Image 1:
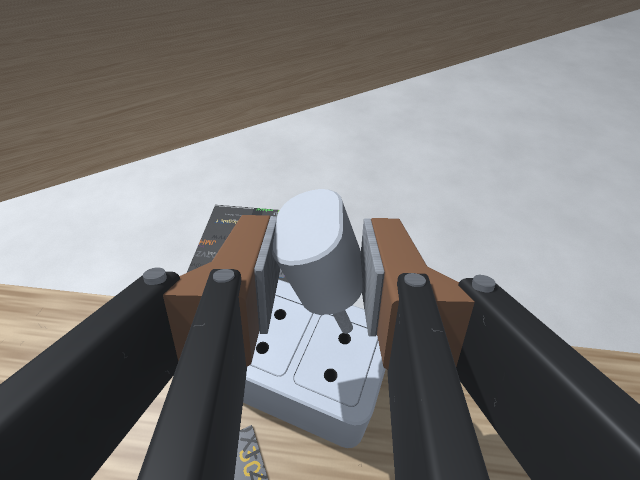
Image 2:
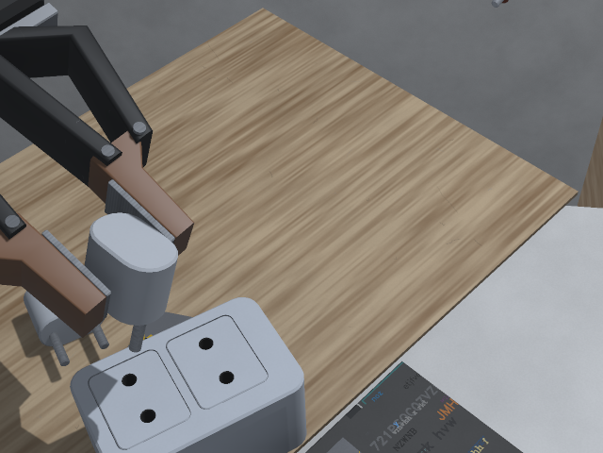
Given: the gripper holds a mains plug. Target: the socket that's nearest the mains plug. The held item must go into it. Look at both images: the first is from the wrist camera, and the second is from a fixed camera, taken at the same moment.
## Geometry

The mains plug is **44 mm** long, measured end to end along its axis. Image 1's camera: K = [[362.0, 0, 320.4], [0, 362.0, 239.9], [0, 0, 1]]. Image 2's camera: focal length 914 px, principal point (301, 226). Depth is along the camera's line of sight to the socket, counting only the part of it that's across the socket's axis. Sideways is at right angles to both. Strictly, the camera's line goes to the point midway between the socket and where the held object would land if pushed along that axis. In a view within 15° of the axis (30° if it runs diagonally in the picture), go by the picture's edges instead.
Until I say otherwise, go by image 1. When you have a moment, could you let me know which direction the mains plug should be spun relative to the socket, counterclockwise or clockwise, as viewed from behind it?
Clockwise

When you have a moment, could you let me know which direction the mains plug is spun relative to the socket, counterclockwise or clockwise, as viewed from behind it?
Counterclockwise

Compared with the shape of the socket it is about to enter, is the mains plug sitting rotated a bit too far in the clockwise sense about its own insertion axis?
No

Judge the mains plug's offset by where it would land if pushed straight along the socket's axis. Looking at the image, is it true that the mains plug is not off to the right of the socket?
No

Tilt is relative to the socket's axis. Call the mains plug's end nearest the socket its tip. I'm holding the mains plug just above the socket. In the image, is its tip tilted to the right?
Yes

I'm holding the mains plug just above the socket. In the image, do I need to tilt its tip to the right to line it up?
No

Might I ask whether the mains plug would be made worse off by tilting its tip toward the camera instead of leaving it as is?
Yes

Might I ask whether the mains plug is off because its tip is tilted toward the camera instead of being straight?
Yes

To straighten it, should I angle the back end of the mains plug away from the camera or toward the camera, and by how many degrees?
Toward the camera, 3 degrees
